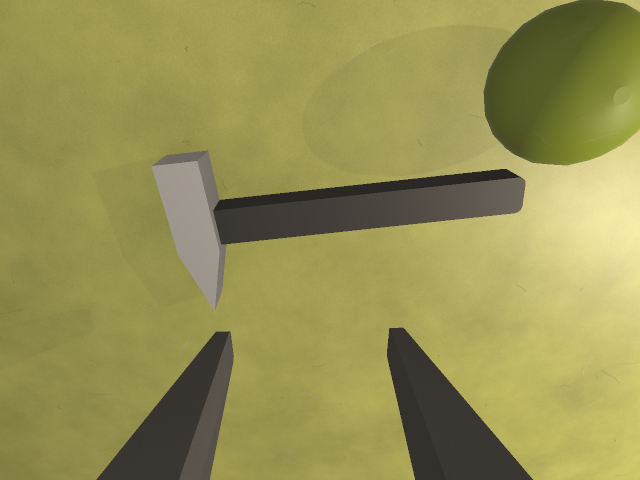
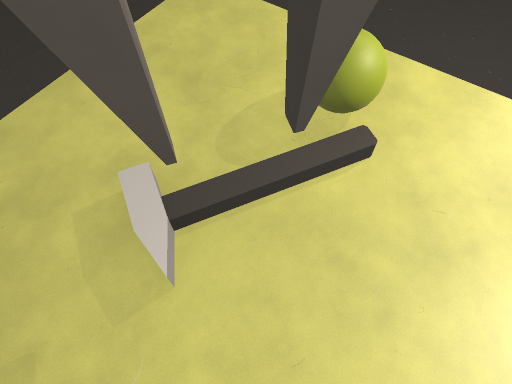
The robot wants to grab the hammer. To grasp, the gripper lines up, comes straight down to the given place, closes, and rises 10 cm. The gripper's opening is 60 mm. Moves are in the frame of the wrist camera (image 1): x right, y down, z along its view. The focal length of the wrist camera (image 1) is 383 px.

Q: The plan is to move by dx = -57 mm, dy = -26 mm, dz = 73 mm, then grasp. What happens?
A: It's held firmly, and lifts cleanly.
